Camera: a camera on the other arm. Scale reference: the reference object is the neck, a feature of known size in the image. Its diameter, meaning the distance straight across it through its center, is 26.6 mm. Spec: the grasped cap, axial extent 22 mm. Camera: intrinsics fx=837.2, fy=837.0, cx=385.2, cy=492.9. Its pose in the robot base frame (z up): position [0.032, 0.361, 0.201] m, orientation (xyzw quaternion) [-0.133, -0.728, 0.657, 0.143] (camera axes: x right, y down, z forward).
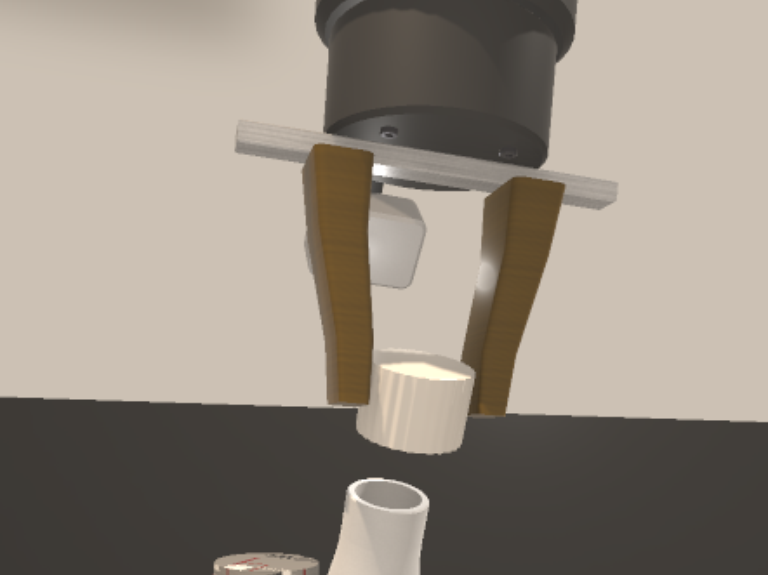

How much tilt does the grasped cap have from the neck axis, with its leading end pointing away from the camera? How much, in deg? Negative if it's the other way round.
0

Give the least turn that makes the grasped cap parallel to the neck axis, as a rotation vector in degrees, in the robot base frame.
[0, 0, 0]

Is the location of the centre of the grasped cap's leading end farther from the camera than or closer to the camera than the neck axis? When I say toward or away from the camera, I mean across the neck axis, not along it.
Closer

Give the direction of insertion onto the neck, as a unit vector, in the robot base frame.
[0.00, -0.32, -0.95]

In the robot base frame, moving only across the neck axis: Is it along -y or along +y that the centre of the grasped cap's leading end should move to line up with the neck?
-y
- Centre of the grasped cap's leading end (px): (408, 434)
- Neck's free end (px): (388, 494)
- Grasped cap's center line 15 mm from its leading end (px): (417, 385)
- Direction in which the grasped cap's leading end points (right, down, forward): [-0.15, 0.91, 0.39]
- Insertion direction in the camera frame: [-0.15, 0.91, 0.39]
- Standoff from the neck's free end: 23.8 mm
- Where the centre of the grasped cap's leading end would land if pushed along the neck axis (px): (396, 506)
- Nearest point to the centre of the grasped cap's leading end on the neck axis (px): (400, 424)
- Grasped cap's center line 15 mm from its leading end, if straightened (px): (417, 385)
